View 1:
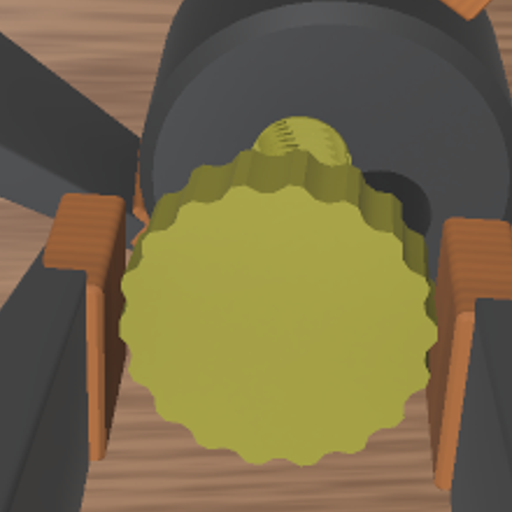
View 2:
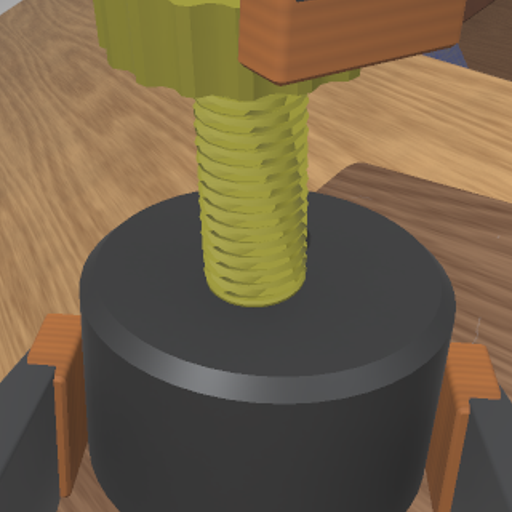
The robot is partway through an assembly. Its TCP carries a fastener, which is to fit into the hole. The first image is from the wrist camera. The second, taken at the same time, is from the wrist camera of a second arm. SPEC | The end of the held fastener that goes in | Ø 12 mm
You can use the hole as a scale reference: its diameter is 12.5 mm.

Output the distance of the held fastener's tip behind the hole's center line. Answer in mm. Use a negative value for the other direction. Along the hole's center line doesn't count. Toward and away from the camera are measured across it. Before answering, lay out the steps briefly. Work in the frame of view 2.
View 2: tip at [255, 276], hole at [262, 236]
View 1: tip at [300, 161], hole at [378, 215]
Let g be the gap along the axis, d the offset away from view 2's camera, and s the offset to the right in view 2
s ≈ -0.6 mm
In view 2 it looks -4.8 mm out along the axis: 0.86 g + 0.51 d = -4.8
In view 1 it looks -8.6 mm across the axis (right is positive): 0.72 d - 0.69 s = -8.6
Solving: g = 1.8 mm, d = -12.5 mm
=> -12.5

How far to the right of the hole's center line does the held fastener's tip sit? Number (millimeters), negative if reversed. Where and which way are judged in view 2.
-0.6

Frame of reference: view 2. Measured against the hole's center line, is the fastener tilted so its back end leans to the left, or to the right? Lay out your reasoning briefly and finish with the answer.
Tip at [255, 276]
20 mm back along its center line: [251, 127]
If it were straight, that would be at [265, 118]
The difference has a component of 13.1 px to the left
At about 9.6 px/mm, that's 13.1 / 9.6 = 1.4 mm
Its back end leans asin(1.4 / 20) = 4° that way, so its tip points to the right
=> Left

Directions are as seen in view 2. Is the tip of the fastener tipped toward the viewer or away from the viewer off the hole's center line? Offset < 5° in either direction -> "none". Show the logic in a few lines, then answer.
If it were straight, the fastener would be seen about 57° from end-on
It's seen about 50° from end-on
Its back end leans 57 - 50 = 7° toward the viewer, so its tip points away from the viewer
=> Away
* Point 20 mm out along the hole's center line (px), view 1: [384, 315]
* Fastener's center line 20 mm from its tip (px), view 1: [288, 236]
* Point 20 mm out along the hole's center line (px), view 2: [272, 90]
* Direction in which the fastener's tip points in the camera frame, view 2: [0.06, 0.78, 0.62]
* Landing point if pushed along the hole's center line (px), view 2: [254, 290]
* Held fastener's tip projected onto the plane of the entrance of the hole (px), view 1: [300, 153]

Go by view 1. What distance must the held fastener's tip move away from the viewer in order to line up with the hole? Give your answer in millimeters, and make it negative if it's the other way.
8.6

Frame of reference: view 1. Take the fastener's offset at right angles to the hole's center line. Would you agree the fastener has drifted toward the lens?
Yes
